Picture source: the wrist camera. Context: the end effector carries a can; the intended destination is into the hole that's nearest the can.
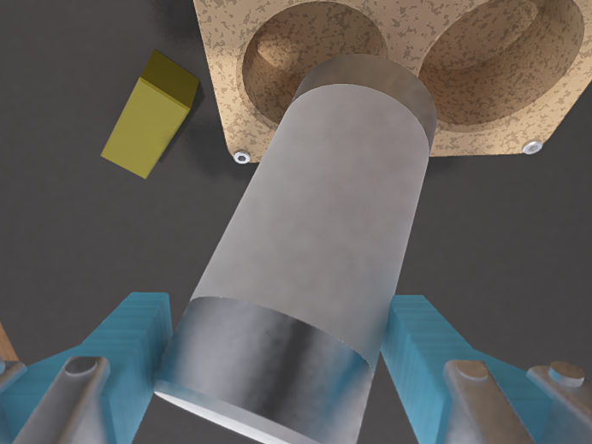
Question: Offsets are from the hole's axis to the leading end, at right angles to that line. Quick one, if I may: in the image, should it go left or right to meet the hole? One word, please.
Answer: left

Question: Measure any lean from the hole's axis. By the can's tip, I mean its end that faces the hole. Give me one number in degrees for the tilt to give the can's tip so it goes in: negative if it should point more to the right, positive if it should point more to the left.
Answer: +19.6°

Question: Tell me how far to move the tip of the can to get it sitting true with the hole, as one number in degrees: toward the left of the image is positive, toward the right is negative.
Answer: 19.6°

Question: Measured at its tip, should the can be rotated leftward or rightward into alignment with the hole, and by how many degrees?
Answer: Leftward, 19.6°

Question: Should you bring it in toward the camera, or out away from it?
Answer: In toward the camera

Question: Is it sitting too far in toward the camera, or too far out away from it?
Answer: Too far out away from it

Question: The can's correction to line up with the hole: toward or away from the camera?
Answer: Toward
